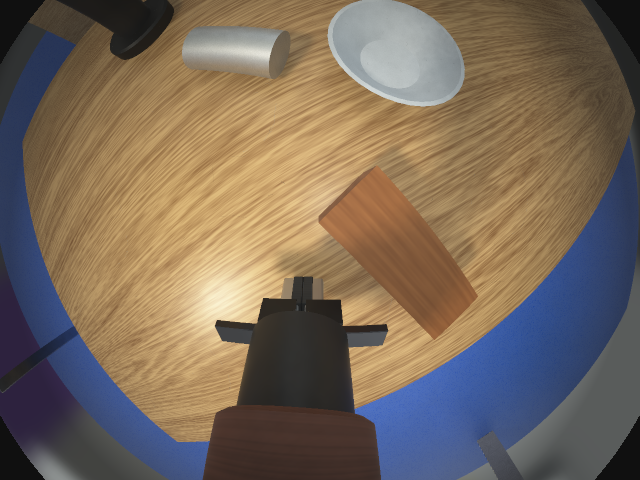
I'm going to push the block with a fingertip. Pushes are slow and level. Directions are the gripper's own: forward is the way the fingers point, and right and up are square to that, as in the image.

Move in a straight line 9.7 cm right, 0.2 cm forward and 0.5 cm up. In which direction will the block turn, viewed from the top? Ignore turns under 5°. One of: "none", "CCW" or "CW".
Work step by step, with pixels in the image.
The push goes from [303, 283] to [423, 275].
In the image, it goes mostly right.
The center of mass is at [403, 257]. Projected to the push's height, it's at [398, 254].
The push's line passes below the center of mass.
Pushing right, below the center of mass, turns it counterclockwise.
Answer: CCW

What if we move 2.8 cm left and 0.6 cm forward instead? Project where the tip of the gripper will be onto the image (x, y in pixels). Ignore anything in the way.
[269, 278]

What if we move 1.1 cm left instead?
[289, 283]
